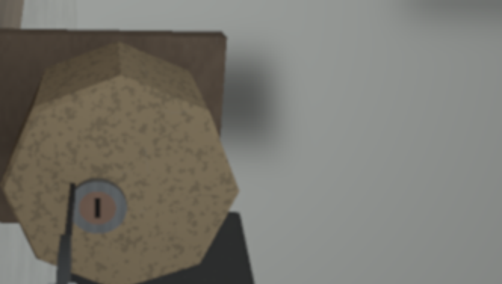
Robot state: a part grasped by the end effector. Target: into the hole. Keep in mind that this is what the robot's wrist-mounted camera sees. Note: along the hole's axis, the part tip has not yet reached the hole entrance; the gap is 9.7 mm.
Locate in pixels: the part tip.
x=73, y=188

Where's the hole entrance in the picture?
x=97, y=208

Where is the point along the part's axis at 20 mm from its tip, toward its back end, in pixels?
x=69, y=224

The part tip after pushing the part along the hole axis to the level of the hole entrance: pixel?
x=74, y=173

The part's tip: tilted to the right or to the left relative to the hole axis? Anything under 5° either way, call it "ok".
ok

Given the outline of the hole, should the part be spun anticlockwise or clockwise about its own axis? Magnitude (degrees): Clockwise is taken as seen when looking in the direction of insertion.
0°

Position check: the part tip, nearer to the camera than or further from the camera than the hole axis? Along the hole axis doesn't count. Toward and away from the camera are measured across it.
nearer

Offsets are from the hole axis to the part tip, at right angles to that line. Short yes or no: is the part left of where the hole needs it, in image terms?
Yes

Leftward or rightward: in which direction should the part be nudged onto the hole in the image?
Rightward
